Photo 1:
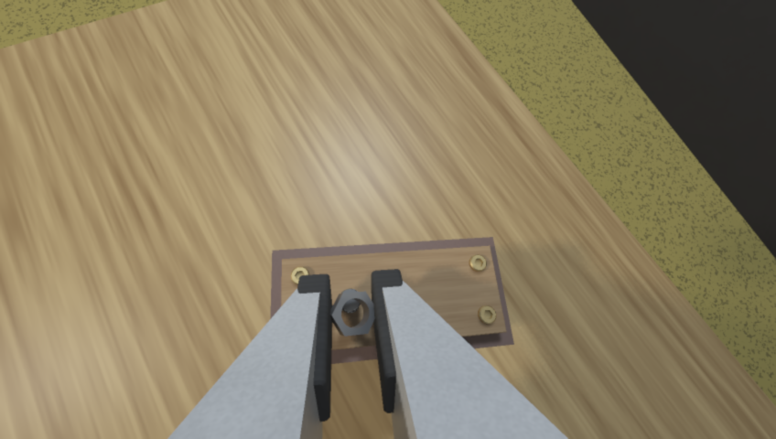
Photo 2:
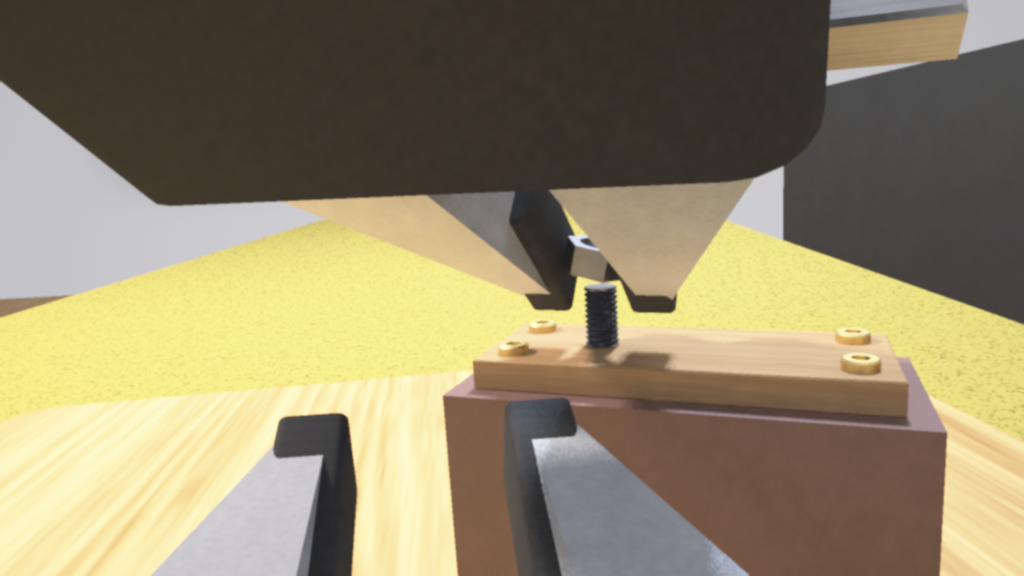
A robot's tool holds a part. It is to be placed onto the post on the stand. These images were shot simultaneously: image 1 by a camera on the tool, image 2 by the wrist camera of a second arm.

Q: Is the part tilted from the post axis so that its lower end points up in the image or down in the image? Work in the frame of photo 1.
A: Up

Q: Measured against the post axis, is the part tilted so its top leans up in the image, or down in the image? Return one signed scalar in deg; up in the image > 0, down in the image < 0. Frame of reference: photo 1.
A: -1.8

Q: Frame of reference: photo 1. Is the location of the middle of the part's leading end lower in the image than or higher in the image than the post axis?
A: Lower

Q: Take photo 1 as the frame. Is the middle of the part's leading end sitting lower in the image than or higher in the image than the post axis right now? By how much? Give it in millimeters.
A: Lower, 3.4 mm

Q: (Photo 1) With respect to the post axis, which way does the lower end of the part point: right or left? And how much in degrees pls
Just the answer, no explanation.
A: Left, 14.2°
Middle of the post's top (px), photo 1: (349, 299)
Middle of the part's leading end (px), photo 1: (350, 313)
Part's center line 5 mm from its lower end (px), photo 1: (355, 313)
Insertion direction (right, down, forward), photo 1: [-0.10, 0.32, 0.94]
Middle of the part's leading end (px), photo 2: (594, 272)
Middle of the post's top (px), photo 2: (600, 285)
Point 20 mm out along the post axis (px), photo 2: (595, 168)
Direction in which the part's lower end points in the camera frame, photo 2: [-0.15, 0.94, 0.31]
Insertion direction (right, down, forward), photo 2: [0.06, 0.98, 0.18]
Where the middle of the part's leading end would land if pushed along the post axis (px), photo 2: (594, 289)
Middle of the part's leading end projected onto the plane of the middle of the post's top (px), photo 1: (350, 313)

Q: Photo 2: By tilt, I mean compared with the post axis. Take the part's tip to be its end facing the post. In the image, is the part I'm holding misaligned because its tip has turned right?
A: No

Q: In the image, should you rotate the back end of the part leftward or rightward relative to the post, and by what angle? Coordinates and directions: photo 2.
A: Leftward, 12.7°
